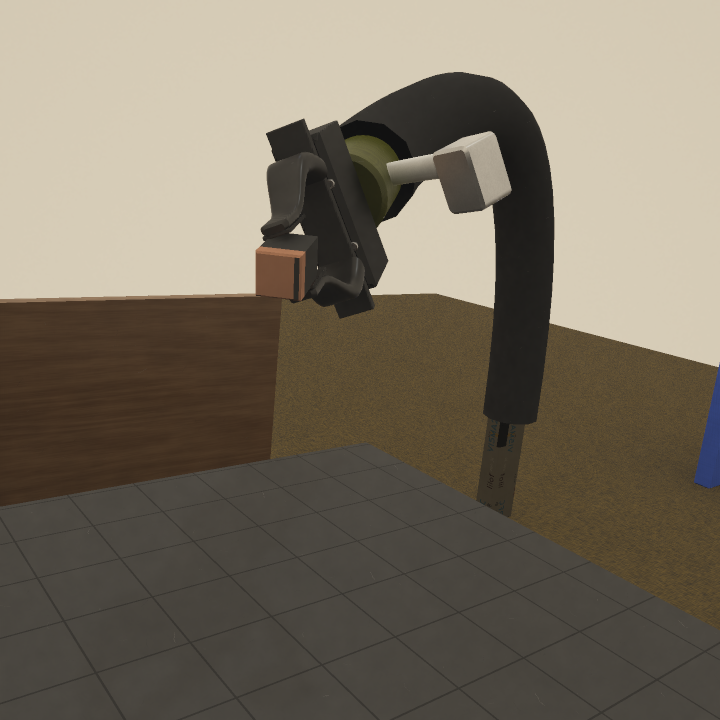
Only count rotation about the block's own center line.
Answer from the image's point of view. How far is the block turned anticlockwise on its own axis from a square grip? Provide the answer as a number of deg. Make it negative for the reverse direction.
-24

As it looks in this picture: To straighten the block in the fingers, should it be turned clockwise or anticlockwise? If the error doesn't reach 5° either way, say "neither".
Anticlockwise

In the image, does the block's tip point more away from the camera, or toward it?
Toward

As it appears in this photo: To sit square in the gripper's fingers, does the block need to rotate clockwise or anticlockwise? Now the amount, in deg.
24° anticlockwise

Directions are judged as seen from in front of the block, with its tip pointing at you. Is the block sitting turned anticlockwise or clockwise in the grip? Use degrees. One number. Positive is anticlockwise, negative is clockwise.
-24
